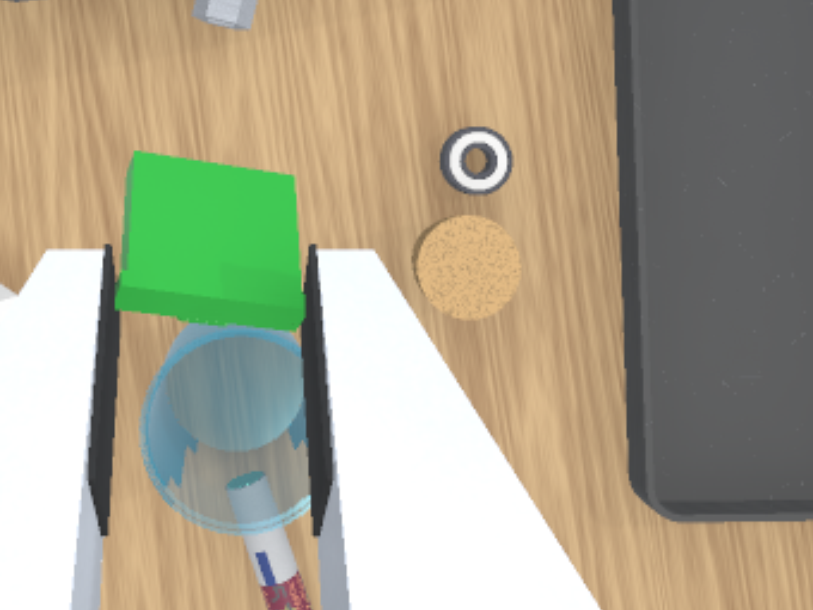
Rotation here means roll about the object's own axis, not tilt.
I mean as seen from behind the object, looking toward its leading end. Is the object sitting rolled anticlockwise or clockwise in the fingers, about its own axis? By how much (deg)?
Clockwise, 15°

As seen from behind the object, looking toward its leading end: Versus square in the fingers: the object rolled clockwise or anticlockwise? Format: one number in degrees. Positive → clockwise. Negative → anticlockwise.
15

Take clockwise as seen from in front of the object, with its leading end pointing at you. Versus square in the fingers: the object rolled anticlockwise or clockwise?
Anticlockwise

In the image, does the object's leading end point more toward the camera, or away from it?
Away

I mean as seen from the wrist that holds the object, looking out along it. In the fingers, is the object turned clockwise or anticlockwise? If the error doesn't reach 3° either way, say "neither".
Clockwise
